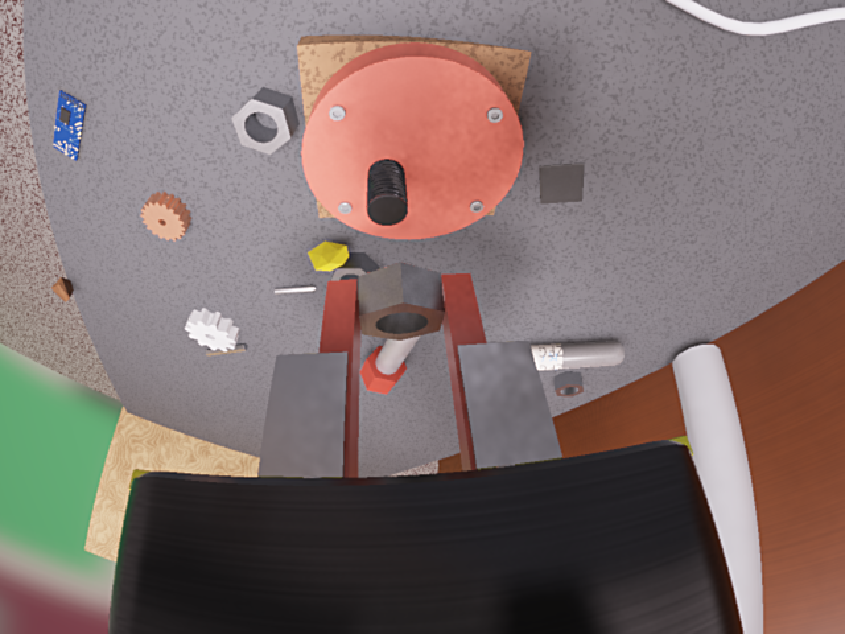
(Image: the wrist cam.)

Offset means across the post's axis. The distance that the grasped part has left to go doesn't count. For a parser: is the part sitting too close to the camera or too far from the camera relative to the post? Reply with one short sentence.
It is too far from the camera.
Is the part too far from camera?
Yes
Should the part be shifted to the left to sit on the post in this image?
Yes
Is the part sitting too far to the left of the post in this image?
No
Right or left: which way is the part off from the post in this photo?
It's off to the right.
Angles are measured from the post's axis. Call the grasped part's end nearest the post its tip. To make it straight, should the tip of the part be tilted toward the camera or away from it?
The tip should be tilted 10° away from the camera.
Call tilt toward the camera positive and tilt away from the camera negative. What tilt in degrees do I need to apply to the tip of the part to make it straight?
-10°
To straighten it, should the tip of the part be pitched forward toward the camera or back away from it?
The tip should be pitched back away from the camera.
